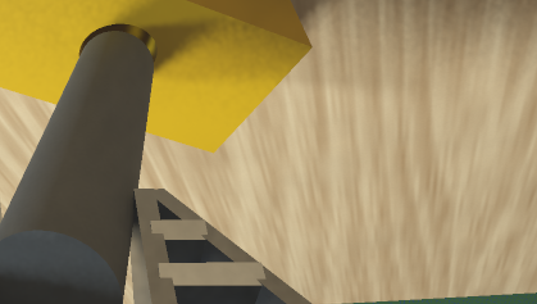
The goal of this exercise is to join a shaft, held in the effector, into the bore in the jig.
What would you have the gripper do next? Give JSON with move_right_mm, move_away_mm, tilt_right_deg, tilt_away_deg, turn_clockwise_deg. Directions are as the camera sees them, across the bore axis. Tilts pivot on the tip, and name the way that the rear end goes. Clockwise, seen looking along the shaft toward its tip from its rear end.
{"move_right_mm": 0.8, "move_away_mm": 0.3, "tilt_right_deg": 8, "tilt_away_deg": 24, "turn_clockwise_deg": 0}
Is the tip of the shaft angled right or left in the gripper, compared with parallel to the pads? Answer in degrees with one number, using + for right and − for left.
11
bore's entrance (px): (117, 54)
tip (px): (116, 66)
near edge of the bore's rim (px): (114, 24)
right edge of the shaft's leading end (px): (153, 64)
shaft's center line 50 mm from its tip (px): (90, 151)
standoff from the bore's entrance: 5.4 mm
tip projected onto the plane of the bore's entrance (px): (114, 53)
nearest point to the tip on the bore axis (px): (119, 67)
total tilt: 25 deg
